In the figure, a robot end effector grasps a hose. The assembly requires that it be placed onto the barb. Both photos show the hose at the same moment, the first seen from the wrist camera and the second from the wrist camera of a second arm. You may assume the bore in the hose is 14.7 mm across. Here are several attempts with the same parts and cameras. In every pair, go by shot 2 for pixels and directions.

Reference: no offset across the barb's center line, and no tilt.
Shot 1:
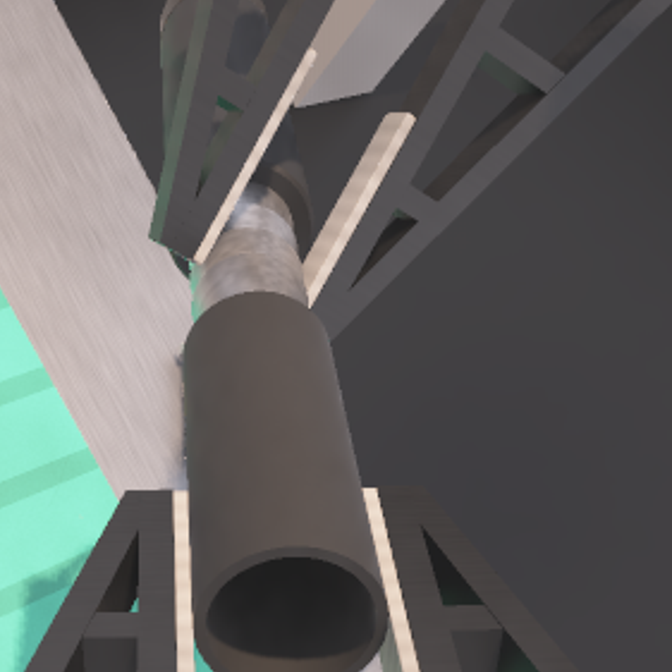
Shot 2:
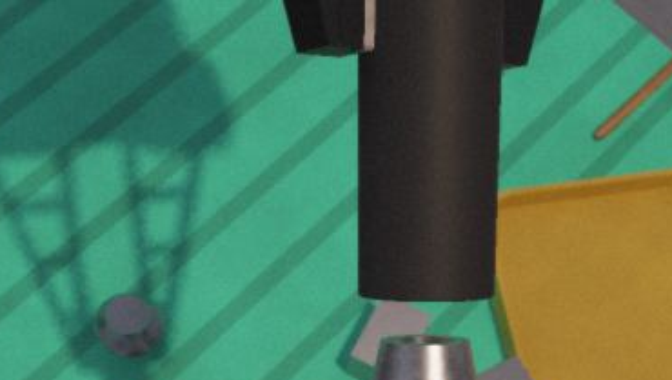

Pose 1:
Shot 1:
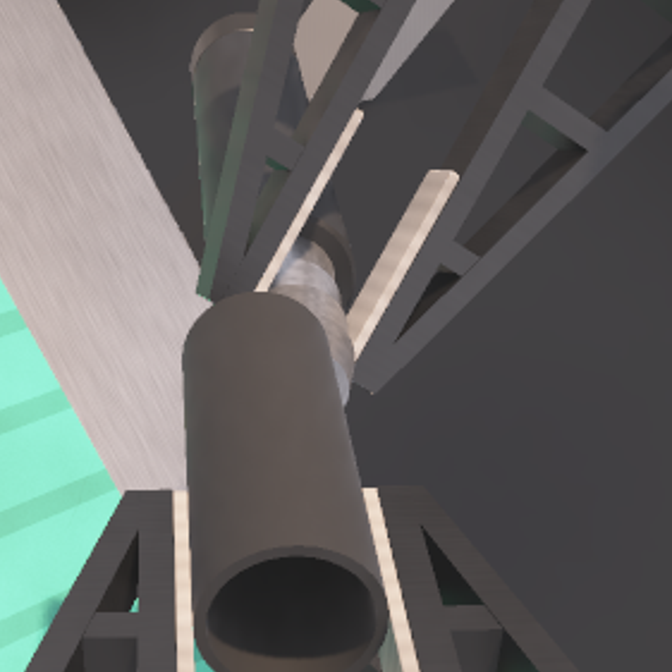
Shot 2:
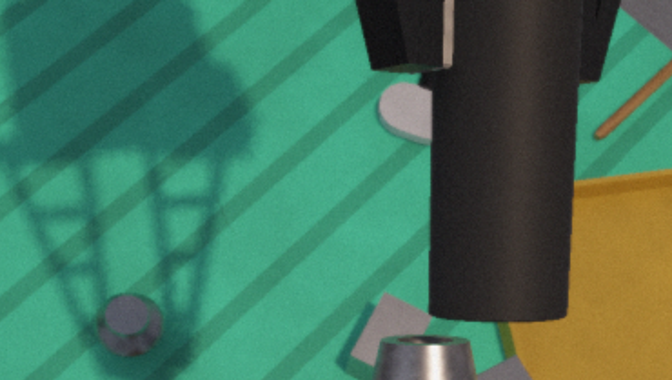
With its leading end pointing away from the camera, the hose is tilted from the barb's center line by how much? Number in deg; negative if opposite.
0

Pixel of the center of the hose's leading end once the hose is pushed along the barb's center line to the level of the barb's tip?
[496, 342]

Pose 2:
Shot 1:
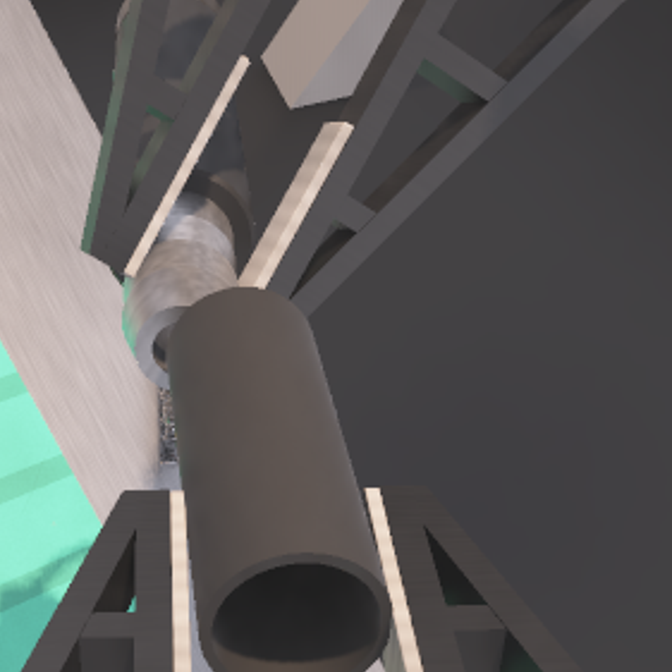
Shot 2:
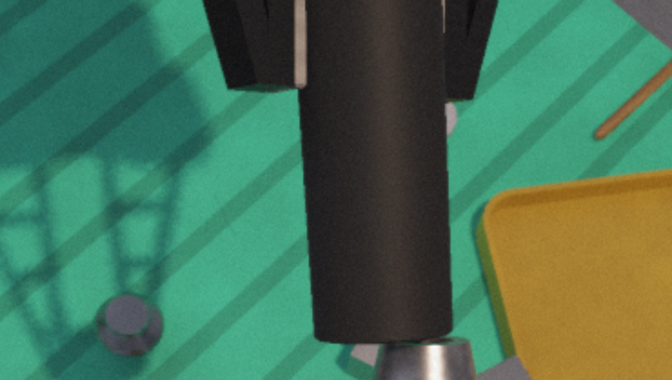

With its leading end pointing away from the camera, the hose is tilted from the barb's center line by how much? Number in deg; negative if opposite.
+1

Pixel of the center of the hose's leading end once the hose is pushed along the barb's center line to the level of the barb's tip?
[383, 343]

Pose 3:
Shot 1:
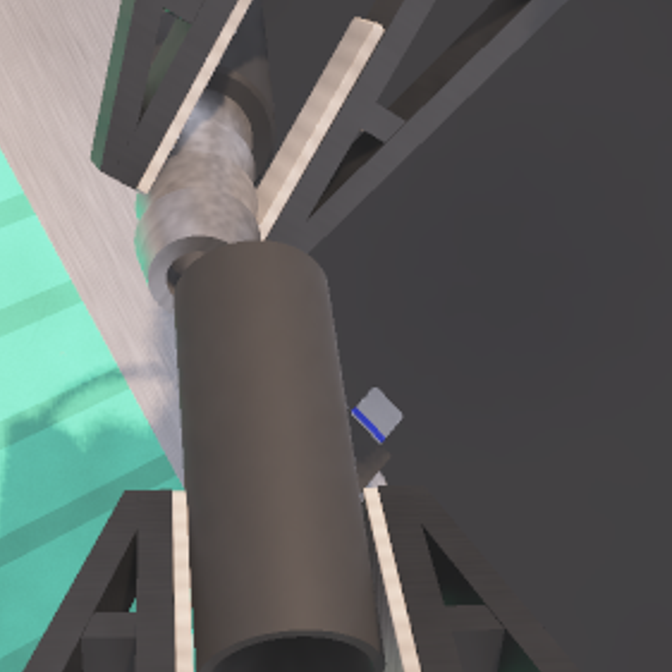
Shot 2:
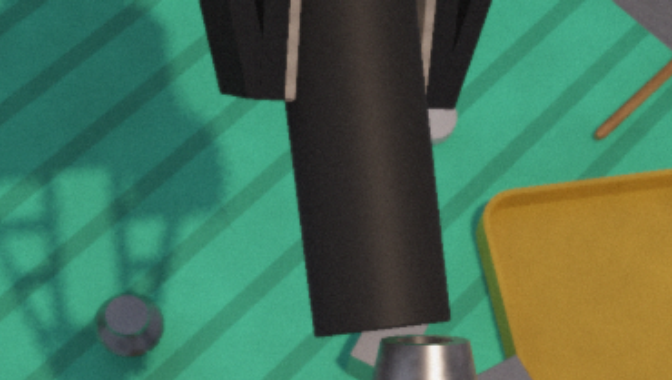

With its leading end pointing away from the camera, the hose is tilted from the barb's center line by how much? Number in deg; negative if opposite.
-6

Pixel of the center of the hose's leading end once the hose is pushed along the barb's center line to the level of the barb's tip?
[382, 342]
